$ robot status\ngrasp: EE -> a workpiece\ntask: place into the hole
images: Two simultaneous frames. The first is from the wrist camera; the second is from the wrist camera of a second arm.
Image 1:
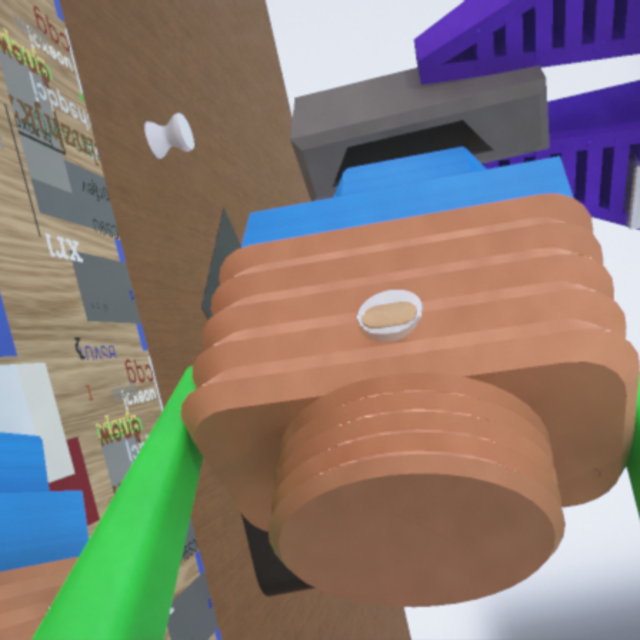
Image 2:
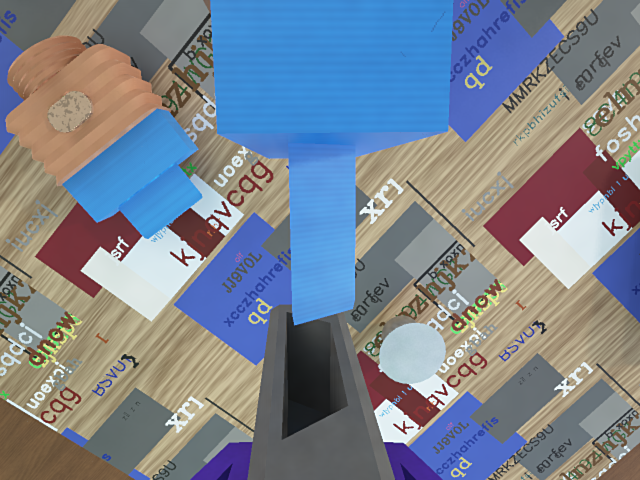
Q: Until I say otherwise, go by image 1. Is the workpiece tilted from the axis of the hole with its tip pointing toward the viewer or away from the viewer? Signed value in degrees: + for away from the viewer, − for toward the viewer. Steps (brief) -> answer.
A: If it were straight, the workpiece would be seen about 28° from end-on
It's seen about 29° from end-on
Its back end leans 29 - 28 = 1° away from the viewer, so its tip points toward the viewer
Final answer: -1

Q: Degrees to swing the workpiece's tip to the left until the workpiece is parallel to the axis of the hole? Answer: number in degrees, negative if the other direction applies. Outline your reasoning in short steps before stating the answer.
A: Tip at (407,173)
50 mm back along its center line: (411,340)
If it were straight, that would be at (430,334)
The difference has a component of 19.5 px to the left
At about 6.5 px/mm, that's 19.5 / 6.5 = 3.0 mm
Its back end leans asin(3.0 / 50) = 3° that way, so its tip points to the right
Final answer: +3

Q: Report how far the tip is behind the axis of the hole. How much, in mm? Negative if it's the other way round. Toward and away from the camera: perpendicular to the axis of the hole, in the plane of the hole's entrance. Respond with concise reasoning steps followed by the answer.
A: Image 1: tip at (407,173), hole at (408,151)
Image 2: tip at (319,284), hole at (311,357)
Let g be the gap along the axis, d the offset away from image 1's camera, and s the offset to the right in image 1
s ≈ -0.8 mm
In image 1 it looks 4.1 mm out along the axis: 0.45 g + 0.89 d + 0.01 s = 4.1
In image 2 it looks 10.6 mm out along the axis: 0.88 g + 0.01 d - 0.48 s = 10.6
Solving: g = 11.6 mm, d = -1.3 mm
Final answer: -1.3

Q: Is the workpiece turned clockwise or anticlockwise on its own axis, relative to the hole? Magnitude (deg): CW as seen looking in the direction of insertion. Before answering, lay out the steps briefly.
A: Across its tip, its midline runs from (332,187) to (485,159)
Matched to the hole, that would run from (332,188) to (485,158)
So it's rolled about 1° clockwise
Final answer: Clockwise, 1 degree
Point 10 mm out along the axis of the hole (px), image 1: (411,174)
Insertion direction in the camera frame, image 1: [-0.06, -0.73, 0.68]
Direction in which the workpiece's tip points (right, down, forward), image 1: [0.00, -0.75, 0.66]
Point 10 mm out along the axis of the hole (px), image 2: (311,296)
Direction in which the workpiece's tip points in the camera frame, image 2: [0.01, 0.99, 0.17]
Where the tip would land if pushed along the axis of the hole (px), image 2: (319,354)
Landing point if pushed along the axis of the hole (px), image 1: (403,147)
